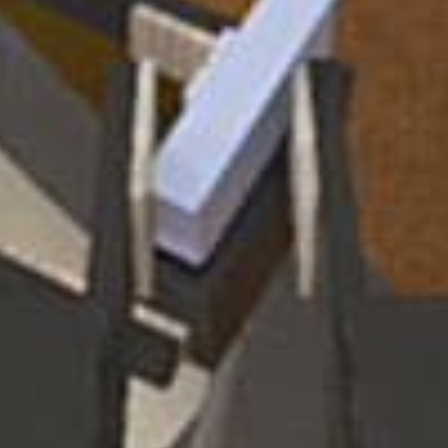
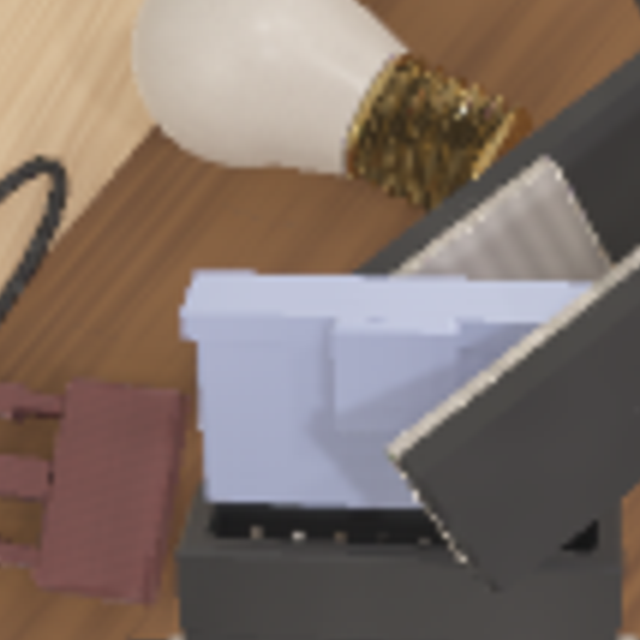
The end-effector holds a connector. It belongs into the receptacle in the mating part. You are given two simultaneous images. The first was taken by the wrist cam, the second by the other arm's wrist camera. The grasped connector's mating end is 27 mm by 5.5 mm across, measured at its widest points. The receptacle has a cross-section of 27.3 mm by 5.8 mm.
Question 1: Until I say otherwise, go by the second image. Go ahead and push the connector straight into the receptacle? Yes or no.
Yes. It's lined up and straight, so guide it straight in.

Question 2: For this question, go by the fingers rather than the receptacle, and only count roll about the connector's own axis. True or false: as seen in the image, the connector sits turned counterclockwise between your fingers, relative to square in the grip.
False

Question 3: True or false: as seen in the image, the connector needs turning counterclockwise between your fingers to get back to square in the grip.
True
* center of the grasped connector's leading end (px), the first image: (244, 149)
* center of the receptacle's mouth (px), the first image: (244, 160)
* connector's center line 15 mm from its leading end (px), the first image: (244, 78)
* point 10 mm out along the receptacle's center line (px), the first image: (244, 116)
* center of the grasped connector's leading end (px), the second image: (402, 490)
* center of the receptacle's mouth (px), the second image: (403, 522)
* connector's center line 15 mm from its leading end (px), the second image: (400, 298)
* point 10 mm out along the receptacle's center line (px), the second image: (402, 399)
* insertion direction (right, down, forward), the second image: [0.01, 0.89, 0.47]
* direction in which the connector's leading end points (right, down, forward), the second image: [0.01, 0.89, 0.46]
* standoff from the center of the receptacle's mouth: 3 mm
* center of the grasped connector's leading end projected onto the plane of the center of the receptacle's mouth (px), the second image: (402, 522)
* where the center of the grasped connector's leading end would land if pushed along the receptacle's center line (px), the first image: (244, 160)

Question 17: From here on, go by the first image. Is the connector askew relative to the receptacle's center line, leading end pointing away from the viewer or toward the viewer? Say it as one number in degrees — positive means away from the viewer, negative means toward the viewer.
0
